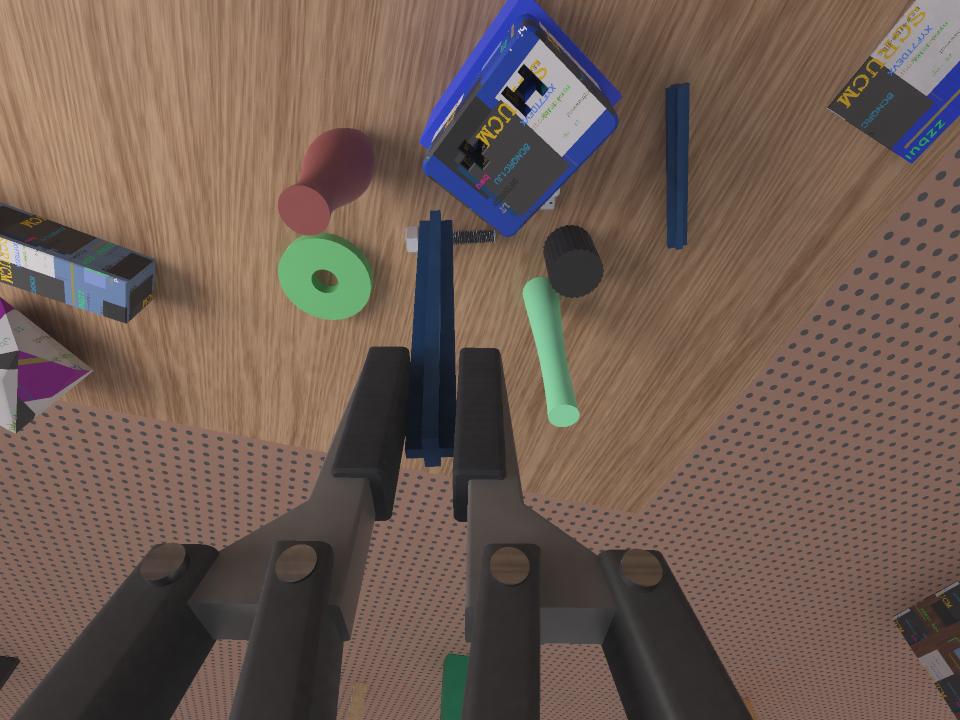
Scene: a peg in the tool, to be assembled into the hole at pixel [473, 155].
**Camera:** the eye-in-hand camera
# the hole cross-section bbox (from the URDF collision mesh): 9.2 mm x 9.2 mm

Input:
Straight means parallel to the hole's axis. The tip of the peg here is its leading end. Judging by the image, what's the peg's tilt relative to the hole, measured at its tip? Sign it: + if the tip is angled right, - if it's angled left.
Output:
-7.5°
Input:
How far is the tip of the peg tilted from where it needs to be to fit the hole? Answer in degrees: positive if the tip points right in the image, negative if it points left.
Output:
-7.5°
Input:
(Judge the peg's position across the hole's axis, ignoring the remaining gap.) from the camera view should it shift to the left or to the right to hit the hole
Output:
to the right
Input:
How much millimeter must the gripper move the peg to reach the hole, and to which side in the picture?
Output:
5.6 mm to the right
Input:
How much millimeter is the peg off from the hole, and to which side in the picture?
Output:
5.6 mm to the left
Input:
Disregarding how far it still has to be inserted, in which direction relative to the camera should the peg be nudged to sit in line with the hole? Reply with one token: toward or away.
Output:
toward
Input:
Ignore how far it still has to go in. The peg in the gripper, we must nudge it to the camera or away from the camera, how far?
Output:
To the camera, 14.0 mm.
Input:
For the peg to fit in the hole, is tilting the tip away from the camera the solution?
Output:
Yes
